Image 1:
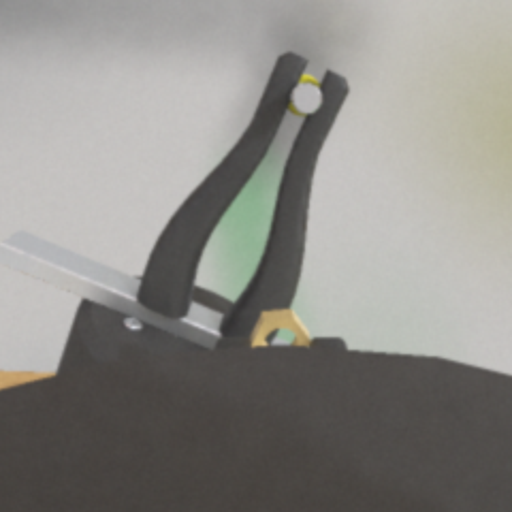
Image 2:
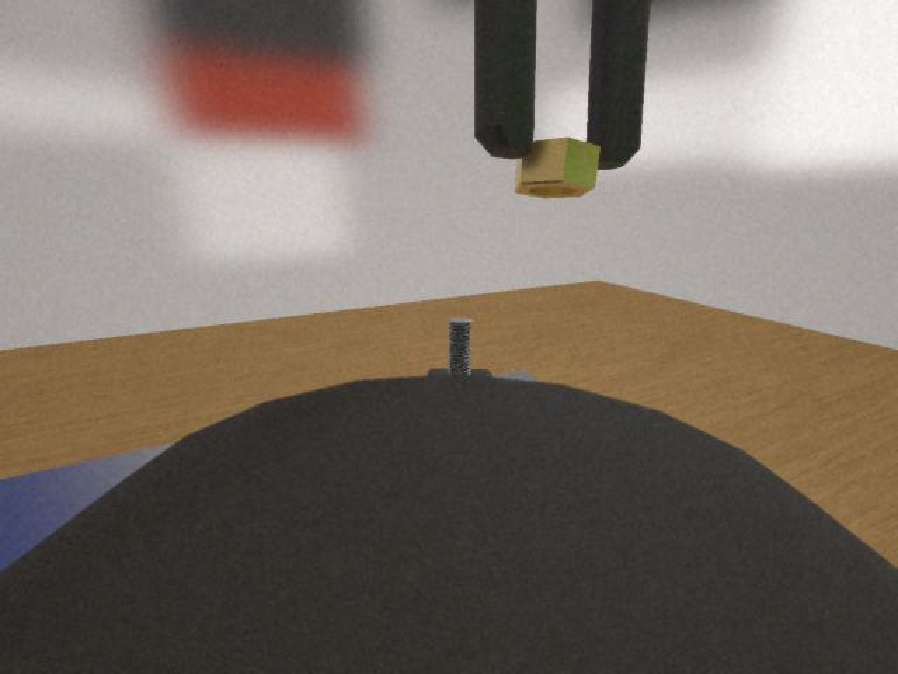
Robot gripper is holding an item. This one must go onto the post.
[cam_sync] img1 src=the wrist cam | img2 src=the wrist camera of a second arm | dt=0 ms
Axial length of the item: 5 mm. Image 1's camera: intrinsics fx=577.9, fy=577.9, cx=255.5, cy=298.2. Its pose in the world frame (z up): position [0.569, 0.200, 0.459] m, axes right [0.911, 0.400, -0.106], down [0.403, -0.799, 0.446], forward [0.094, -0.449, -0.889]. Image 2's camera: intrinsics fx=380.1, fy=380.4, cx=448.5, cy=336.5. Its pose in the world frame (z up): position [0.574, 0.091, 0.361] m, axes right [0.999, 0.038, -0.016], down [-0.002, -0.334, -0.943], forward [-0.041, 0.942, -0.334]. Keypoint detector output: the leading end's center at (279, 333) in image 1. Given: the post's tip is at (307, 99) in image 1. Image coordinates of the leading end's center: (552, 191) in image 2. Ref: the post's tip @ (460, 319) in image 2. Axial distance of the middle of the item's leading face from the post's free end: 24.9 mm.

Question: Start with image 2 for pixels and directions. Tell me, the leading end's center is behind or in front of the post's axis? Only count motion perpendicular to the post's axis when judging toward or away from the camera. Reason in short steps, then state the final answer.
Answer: Leading end at (552, 191), post at (460, 319)
Gap along the axis ≈ 24.9 mm
Pushed straight on, it lands at (540, 367)
Its miss has a component of 42.5 px toward the viewer
Scale that way ≈ 1.09 px/mm
Offset = 42.5 / 1.09 = 39.0 mm
=> in front
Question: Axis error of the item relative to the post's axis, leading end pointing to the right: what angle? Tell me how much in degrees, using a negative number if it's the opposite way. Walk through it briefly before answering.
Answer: Leading end at (552, 191)
10 mm back along its center line: (560, 111)
If it were straight, that would be at (557, 109)
The difference has a component of 3.7 px to the right
At about 7.88 px/mm, that's 3.7 / 7.88 = 0.5 mm
Its tail end leans asin(0.5 / 10) = 3° that way, so its leading end points to the left
=> -3
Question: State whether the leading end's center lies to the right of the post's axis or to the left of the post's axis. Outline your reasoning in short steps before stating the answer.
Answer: Leading end at (552, 191), post at (460, 319)
Gap along the axis ≈ 24.9 mm
Pushed straight on, it lands at (540, 367)
Its miss has a component of 76.1 px to the right
Scale that way ≈ 4.98 px/mm
Offset = 76.1 / 4.98 = 15.3 mm
=> right
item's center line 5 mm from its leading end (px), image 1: (280, 343)
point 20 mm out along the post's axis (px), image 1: (312, 103)
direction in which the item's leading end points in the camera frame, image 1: [-0.03, -0.34, 0.94]
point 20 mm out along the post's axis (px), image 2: (462, 238)
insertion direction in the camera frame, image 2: [-0.01, 0.98, 0.22]
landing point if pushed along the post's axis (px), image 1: (279, 288)
